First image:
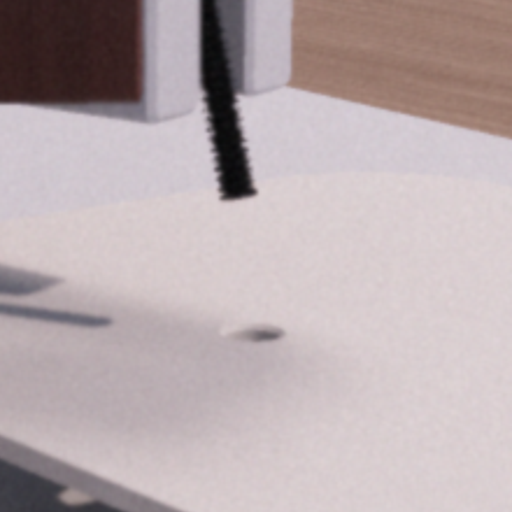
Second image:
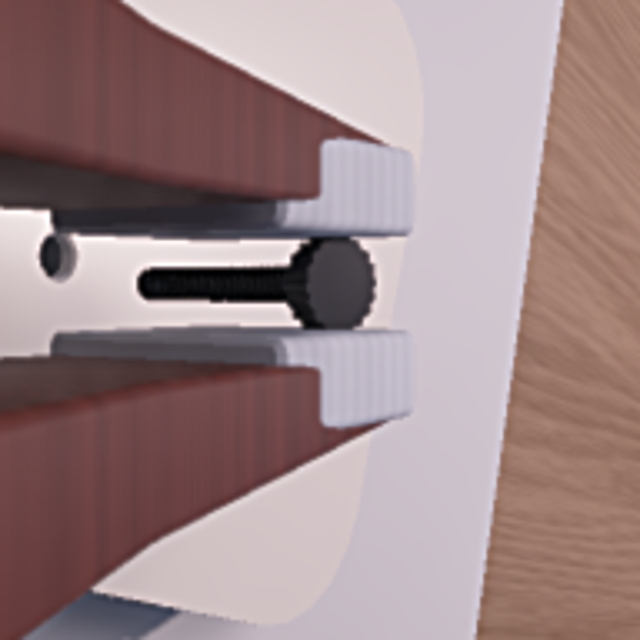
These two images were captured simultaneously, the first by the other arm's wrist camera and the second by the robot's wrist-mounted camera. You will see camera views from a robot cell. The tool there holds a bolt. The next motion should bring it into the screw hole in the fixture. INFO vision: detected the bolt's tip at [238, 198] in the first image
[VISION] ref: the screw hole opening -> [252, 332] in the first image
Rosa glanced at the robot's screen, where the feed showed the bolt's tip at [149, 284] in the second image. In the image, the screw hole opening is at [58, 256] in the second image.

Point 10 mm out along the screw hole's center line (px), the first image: [255, 200]
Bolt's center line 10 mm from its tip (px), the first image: [211, 58]
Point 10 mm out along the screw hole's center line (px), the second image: [142, 254]
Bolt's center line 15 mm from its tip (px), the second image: [263, 284]
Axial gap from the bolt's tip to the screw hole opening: 10.6 mm
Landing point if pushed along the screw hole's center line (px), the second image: [59, 284]
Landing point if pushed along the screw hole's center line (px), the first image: [236, 340]
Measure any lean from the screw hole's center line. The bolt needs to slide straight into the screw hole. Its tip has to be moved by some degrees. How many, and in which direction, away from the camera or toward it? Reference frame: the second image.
13 degrees, toward the camera.
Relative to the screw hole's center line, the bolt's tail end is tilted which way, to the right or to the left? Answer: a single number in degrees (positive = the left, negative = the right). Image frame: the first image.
12
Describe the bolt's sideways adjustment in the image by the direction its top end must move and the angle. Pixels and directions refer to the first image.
Right, 12°
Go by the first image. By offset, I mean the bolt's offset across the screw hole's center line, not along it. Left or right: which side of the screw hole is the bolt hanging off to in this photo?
left
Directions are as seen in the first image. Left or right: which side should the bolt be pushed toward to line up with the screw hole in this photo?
right
